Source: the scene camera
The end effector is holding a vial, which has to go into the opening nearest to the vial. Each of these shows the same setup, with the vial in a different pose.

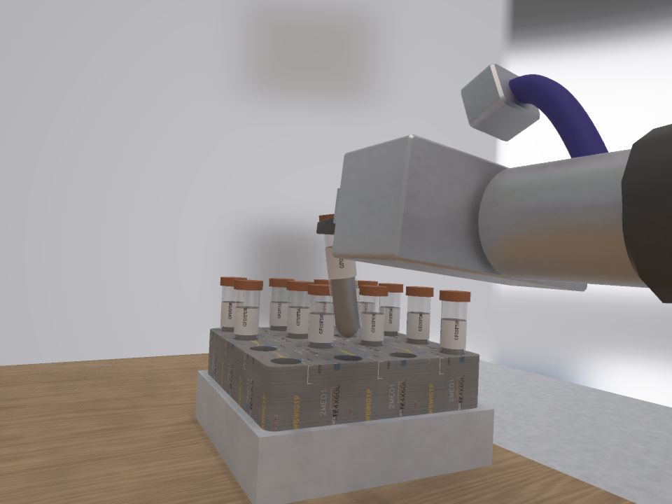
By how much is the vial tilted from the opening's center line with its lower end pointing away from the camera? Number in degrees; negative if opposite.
5
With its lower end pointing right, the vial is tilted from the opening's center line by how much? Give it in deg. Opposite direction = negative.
8
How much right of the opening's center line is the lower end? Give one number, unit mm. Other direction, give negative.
-0.1
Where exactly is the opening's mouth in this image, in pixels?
(348, 357)
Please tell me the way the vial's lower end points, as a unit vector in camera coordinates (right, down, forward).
[0.10, 0.99, 0.07]

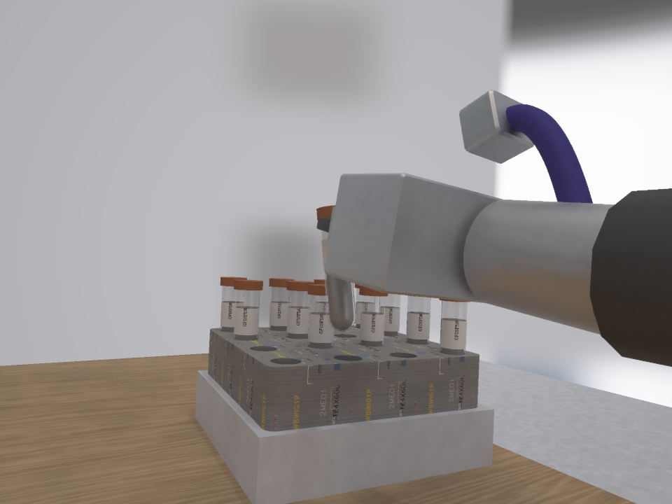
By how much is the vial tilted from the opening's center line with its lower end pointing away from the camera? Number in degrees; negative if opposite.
-3
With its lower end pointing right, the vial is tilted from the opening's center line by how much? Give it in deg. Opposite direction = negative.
7
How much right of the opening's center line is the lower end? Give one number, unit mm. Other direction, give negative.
-4.9
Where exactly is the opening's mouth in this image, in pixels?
(348, 357)
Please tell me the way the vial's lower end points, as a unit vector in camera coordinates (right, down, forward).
[0.08, 0.99, -0.08]

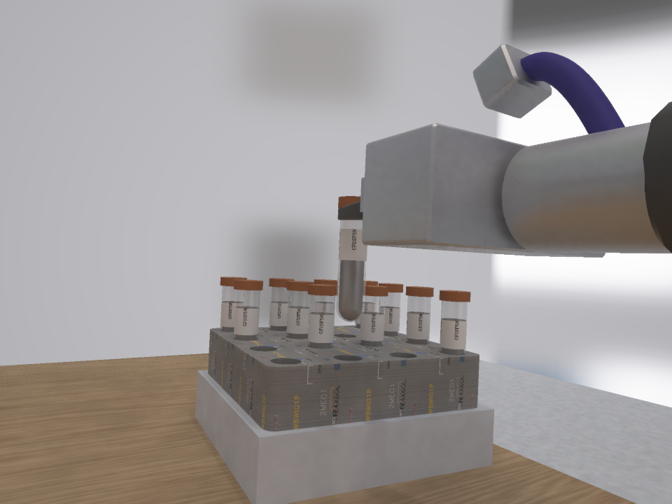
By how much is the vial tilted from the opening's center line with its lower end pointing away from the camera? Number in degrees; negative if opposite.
0
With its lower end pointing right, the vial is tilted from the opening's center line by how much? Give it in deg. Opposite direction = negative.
0
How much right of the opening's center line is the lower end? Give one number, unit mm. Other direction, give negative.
0.0
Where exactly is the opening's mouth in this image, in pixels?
(348, 357)
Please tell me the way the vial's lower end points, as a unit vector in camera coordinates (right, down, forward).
[-0.05, 1.00, -0.02]

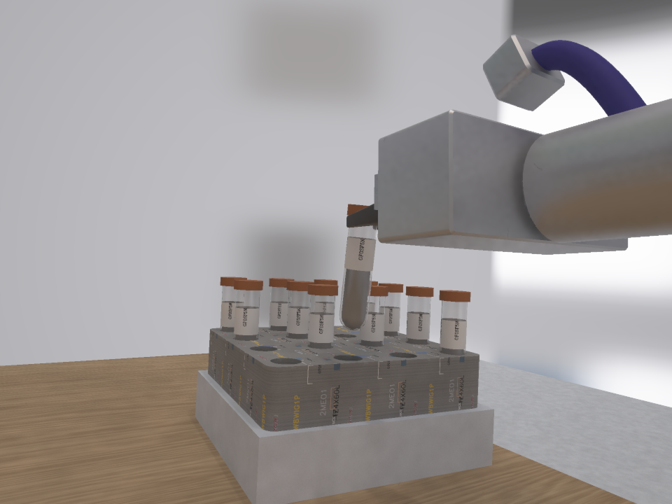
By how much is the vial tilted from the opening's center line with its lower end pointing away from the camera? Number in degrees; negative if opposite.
5
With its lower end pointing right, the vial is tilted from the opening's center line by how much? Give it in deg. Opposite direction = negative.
-3
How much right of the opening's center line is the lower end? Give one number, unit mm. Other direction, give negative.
2.0
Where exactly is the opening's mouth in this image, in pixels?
(348, 357)
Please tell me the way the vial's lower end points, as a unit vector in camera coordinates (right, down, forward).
[-0.10, 0.99, 0.07]
